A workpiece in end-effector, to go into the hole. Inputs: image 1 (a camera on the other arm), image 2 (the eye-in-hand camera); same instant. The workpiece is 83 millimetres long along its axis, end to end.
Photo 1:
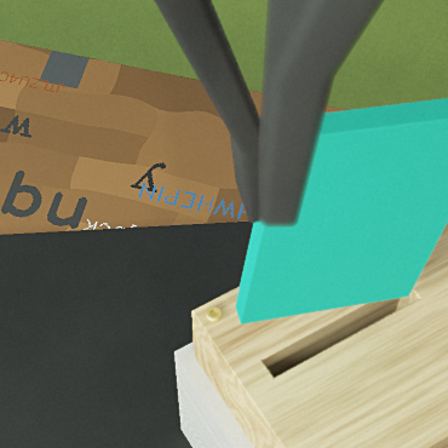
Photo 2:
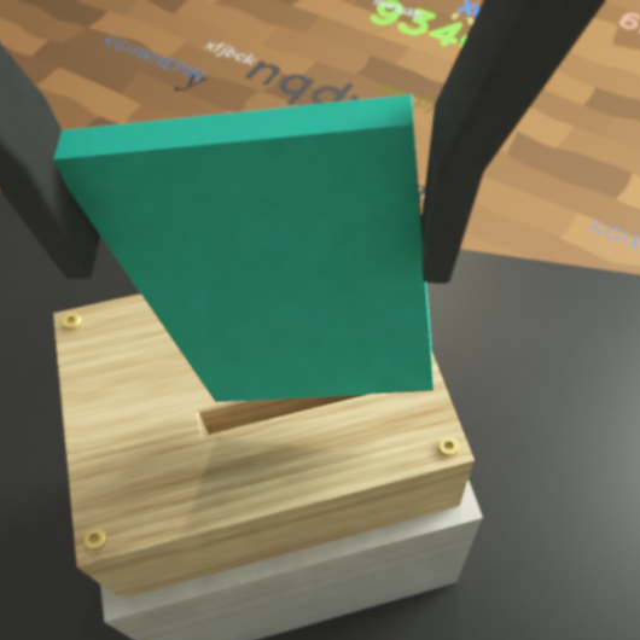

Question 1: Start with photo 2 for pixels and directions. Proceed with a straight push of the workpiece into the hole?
Not yet. Swing the workpiece's back end 6.7° right, pivoting on its leading end. Roll it 16.5° counterclockwise, as seen from its back end. Move the workpiece 6 mm left and 5 mm away from the camera. Then guide it straight in.
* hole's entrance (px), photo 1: (341, 328)
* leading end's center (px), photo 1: (323, 301)
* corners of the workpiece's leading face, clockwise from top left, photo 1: (235, 306), (401, 279), (408, 296), (240, 324)
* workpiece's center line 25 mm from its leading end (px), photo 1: (340, 255)
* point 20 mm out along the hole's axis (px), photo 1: (349, 297)
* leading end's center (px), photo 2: (323, 385)
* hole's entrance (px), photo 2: (302, 398)
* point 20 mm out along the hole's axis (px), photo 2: (295, 359)
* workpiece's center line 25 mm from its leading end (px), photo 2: (303, 332)
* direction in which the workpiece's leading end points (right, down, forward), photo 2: [0.13, 0.43, 0.90]
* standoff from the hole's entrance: 14 mm
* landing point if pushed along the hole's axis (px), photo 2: (326, 411)
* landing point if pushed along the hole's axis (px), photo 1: (318, 322)
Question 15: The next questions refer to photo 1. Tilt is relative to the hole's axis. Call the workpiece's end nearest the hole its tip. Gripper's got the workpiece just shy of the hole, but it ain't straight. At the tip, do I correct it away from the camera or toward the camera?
Away
